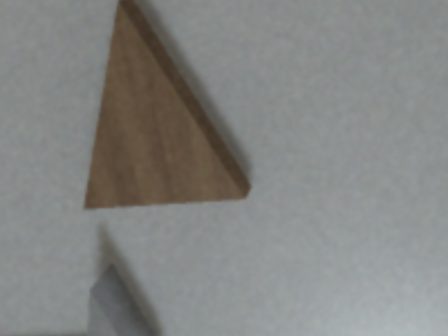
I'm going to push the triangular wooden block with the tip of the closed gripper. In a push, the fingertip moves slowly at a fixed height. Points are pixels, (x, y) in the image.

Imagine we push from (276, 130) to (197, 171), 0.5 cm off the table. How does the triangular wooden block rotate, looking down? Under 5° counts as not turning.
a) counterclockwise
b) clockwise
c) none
b
